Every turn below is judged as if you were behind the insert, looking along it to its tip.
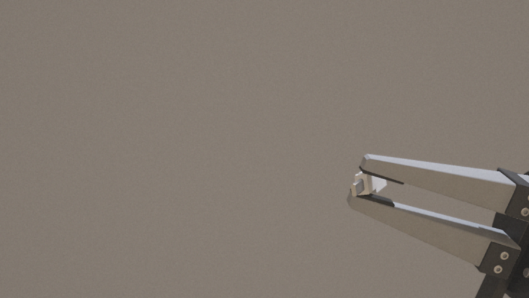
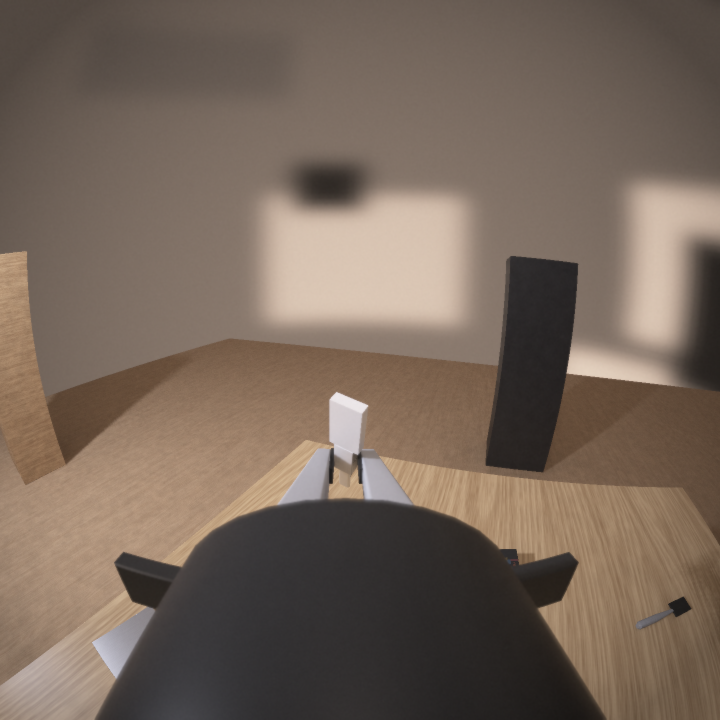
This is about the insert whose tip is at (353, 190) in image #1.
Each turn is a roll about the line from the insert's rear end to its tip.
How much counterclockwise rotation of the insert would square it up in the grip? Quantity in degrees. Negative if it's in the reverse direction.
29.9

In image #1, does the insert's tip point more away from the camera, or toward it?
Toward

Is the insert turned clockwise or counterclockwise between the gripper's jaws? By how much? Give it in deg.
29.9° clockwise
